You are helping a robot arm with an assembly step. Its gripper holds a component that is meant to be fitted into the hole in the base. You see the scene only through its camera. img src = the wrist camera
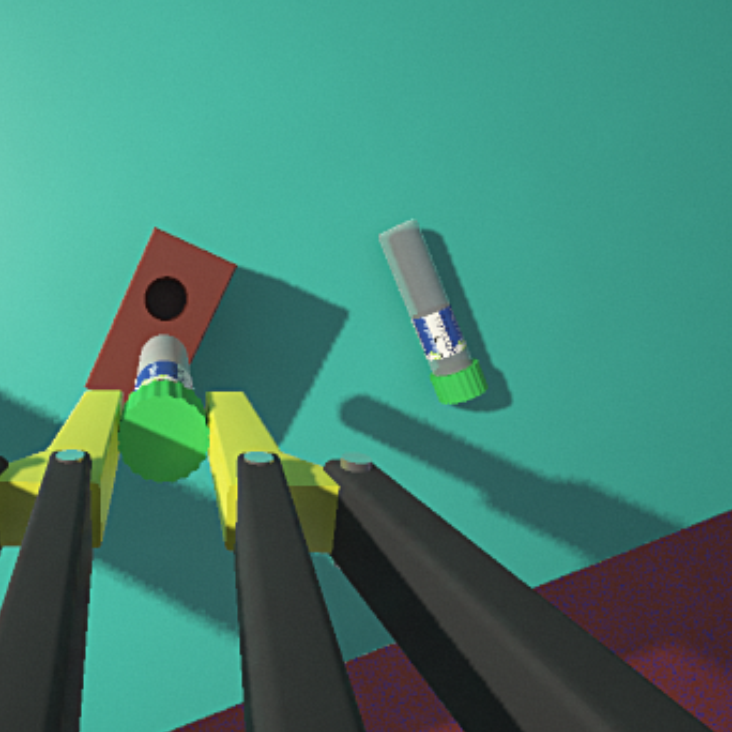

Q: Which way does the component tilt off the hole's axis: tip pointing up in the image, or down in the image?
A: up
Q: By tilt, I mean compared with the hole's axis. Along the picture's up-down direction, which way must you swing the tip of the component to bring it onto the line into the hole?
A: Downward
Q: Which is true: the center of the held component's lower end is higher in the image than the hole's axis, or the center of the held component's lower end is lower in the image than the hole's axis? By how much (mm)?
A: 20.0 mm lower
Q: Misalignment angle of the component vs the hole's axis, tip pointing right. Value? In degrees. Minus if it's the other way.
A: -1
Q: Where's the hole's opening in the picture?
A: [166, 299]
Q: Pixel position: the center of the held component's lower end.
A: [164, 357]
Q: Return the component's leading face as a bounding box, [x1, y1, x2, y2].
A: [143, 336, 185, 377]
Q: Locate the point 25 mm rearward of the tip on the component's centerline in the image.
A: [163, 375]
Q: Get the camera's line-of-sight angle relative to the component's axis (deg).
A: 13
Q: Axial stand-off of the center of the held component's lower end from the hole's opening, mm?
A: Hard to tell from nearly end-on: roughly 22 to 46 mm. A side view would settle it.
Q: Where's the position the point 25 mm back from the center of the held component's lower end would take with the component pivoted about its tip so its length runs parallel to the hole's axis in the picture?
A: [163, 365]
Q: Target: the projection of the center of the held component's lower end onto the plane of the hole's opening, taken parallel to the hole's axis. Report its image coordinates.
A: [164, 351]
